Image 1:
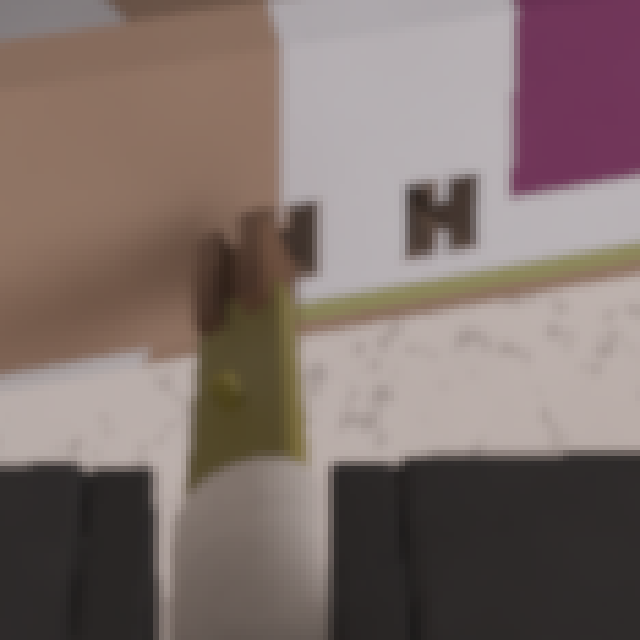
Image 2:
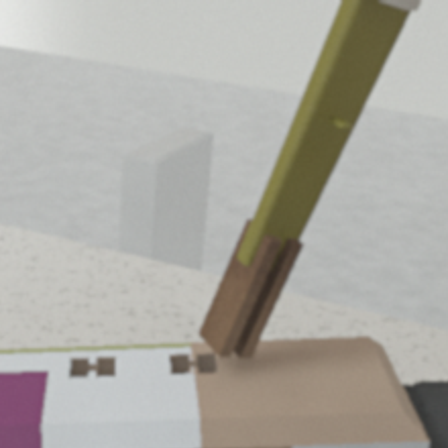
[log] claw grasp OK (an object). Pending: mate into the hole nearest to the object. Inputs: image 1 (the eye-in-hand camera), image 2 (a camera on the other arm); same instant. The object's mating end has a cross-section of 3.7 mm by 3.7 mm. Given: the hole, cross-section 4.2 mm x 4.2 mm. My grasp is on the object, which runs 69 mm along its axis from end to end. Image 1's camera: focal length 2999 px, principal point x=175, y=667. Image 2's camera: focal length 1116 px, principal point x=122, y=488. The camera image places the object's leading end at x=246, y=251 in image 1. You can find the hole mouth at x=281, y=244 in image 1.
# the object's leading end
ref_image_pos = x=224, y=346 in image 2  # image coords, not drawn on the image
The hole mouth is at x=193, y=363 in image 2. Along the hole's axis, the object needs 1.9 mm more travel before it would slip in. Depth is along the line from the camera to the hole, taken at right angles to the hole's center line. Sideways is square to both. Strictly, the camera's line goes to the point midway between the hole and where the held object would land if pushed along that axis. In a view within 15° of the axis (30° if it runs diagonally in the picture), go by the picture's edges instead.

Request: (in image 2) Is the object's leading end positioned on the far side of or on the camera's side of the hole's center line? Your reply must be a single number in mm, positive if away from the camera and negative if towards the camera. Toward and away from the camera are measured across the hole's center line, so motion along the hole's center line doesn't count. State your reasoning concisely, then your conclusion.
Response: Image 2: tip at x=224, y=346, hole at x=193, y=363
Image 1: tip at x=246, y=251, hole at x=281, y=244
Let g be the gap along the axis, d the offset away from image 2's camera, and s the offset to the right in image 2
s ≈ 2.7 mm
In image 2 it looks 1.4 mm out along the axis: 0.91 g + 0.42 d - 0.01 s = 1.4
In image 1 it looks 1.4 mm across the axis (down is positive): 0.7 d + 0.71 s = 1.4
Solving: g = 1.9 mm, d = -0.7 mm
Answer: -0.7
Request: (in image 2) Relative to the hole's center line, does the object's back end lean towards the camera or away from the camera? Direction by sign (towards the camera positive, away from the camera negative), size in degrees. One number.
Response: +1
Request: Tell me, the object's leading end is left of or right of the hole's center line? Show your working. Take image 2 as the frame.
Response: Tip at x=224, y=346, hole at x=193, y=363
Gap along the axis ≈ 1.9 mm
Pushed straight in, it lands at x=224, y=366
Its miss has a component of 30.1 px right
Scale that way ≈ 11.28 px/mm
Offset = 30.1 / 11.28 = 2.7 mm
Answer: right
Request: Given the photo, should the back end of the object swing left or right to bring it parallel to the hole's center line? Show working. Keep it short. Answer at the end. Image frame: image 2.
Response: Tip at x=224, y=346
20 mm back along its center line: x=321, y=129
If it were straight, that would be at x=226, y=112
The difference has a component of 95.4 px right
At about 12.86 px/mm, that's 95.4 / 12.86 = 7.4 mm
Its back end leans asin(7.4 / 20) = 22° that way, so its tip points left
Answer: left
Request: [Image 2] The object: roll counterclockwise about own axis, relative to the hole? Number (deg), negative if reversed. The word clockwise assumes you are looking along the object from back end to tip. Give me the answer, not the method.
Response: +29
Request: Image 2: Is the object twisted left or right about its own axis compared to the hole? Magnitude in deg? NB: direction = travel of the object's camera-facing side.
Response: 29 deg right
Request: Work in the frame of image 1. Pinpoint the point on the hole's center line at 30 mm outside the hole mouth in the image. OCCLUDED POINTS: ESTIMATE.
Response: x=544, y=497
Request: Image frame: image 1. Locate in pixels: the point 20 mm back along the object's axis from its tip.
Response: x=246, y=413
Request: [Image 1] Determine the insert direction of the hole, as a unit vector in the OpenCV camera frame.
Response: [-0.35, -0.48, 0.80]
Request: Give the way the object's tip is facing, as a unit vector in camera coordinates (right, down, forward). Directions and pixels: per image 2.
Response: [-0.33, 0.78, 0.53]
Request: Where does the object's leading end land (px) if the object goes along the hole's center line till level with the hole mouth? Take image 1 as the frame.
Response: x=233, y=238
